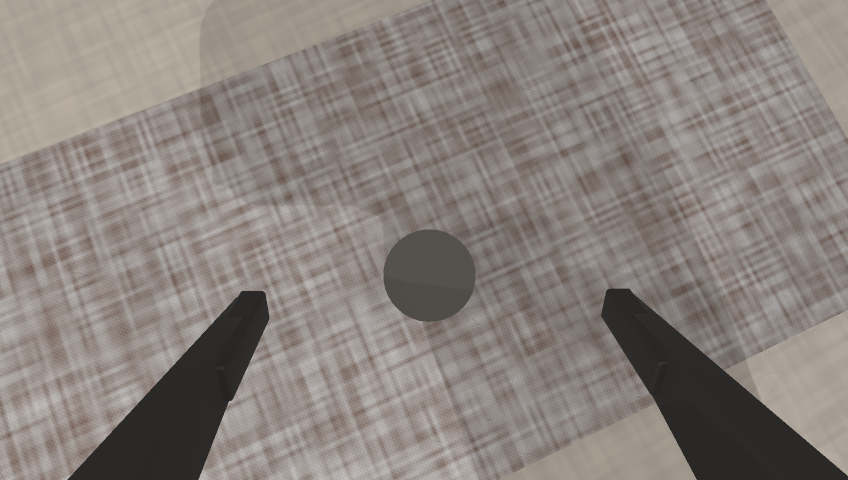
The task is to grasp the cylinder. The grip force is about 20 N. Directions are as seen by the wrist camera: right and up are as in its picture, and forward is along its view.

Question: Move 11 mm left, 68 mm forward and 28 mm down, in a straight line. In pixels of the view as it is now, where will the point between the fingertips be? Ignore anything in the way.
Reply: (408, 344)

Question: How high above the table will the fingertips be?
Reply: -16 mm

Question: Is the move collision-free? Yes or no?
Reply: No
